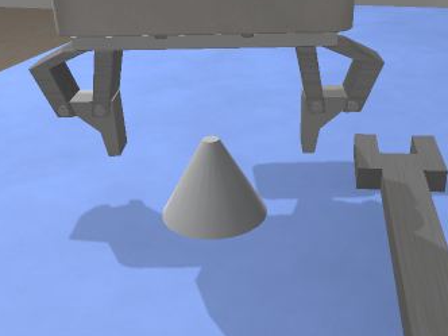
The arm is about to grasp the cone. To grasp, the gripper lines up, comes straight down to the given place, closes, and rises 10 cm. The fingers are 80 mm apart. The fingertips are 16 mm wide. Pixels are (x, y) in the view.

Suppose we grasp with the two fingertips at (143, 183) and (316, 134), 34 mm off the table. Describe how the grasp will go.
The fingers miss it, and close on air.
